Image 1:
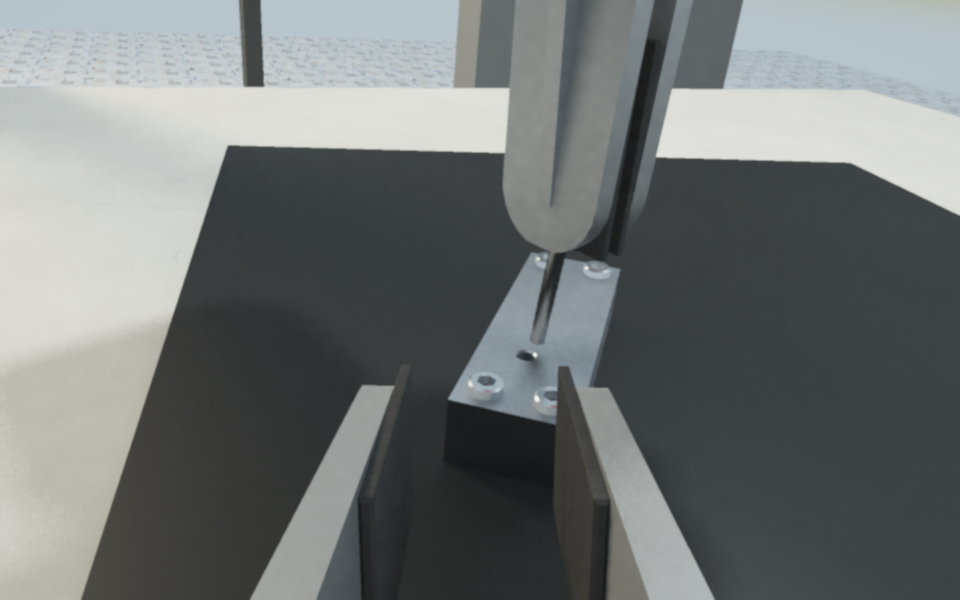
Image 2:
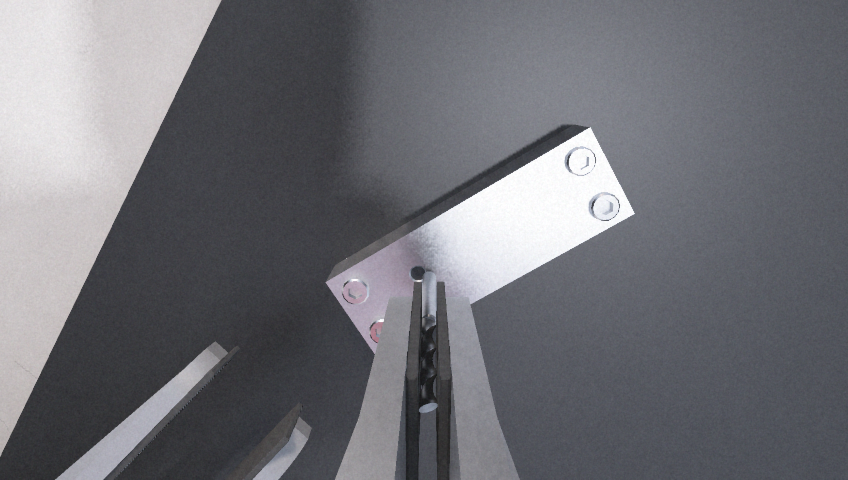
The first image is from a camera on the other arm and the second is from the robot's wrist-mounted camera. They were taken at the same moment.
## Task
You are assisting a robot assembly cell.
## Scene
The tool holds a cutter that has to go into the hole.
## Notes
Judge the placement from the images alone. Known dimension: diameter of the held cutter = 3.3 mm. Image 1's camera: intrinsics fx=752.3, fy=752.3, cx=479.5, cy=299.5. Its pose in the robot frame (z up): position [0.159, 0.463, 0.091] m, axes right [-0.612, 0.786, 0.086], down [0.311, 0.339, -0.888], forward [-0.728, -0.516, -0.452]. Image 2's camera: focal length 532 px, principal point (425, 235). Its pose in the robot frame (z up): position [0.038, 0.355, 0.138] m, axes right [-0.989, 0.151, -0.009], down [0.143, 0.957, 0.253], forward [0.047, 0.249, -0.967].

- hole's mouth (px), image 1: (526, 355)
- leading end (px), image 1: (536, 341)
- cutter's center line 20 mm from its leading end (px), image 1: (557, 254)
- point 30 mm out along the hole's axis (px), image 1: (545, 214)
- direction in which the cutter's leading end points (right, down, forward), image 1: [-0.15, 0.85, 0.51]
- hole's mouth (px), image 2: (418, 273)
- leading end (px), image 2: (429, 277)
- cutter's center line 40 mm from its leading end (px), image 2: (428, 374)
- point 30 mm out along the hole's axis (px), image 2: (414, 324)
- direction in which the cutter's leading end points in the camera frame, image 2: [0.01, -0.34, 0.94]
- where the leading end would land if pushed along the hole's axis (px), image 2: (429, 274)
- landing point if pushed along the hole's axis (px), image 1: (535, 351)
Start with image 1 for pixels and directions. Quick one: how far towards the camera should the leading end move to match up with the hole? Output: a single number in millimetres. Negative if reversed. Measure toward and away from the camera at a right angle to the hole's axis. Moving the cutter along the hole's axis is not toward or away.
2
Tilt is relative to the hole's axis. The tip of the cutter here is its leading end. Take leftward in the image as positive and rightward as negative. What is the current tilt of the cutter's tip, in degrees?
4°
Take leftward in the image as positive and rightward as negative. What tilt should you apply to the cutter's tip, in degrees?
-4°
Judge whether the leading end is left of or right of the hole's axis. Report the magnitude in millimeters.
right, 2 mm
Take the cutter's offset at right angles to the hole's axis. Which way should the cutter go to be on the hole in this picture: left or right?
left
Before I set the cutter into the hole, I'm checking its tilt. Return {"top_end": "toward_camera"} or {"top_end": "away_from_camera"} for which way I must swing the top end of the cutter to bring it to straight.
{"top_end": "away_from_camera"}
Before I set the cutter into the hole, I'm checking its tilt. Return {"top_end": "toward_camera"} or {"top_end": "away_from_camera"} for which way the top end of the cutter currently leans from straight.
{"top_end": "toward_camera"}
